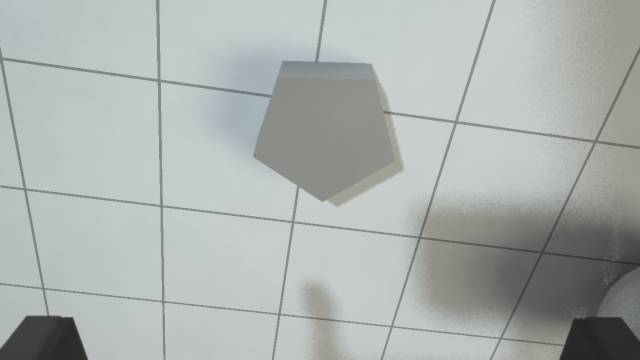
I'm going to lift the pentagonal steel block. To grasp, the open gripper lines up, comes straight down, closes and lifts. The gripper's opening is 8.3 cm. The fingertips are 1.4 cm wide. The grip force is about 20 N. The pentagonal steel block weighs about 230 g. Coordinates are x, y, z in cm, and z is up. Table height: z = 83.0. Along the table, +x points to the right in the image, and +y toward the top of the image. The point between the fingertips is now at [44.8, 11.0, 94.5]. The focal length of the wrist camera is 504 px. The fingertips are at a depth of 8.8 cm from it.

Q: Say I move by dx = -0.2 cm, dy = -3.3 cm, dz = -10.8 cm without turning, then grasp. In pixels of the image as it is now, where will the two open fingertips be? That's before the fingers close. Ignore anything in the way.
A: [211, 182] and [423, 183]

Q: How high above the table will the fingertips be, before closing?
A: 0.7 cm

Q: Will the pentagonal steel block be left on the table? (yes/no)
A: yes

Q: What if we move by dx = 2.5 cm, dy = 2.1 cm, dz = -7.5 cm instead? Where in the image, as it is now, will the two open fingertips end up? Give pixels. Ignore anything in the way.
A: [264, 79] and [561, 79]

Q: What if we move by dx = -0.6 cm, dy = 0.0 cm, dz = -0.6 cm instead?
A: [65, 316] and [514, 318]

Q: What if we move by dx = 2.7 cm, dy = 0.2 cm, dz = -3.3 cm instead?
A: [257, 224] and [620, 224]
